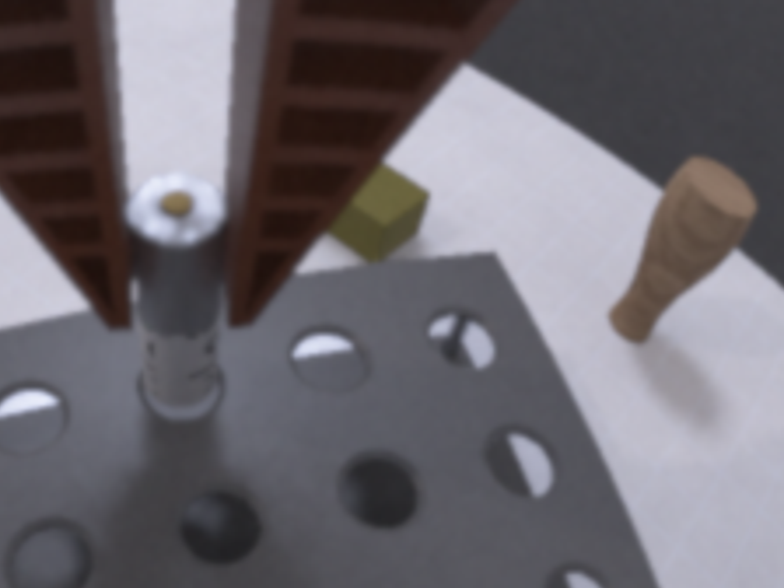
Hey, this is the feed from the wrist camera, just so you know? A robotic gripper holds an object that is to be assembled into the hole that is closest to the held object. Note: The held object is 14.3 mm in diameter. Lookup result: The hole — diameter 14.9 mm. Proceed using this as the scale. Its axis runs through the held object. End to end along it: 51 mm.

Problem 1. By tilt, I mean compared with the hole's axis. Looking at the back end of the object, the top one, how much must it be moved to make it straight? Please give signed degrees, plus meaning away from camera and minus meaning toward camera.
+6°
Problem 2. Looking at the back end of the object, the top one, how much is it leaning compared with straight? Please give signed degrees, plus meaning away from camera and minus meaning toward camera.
-6°
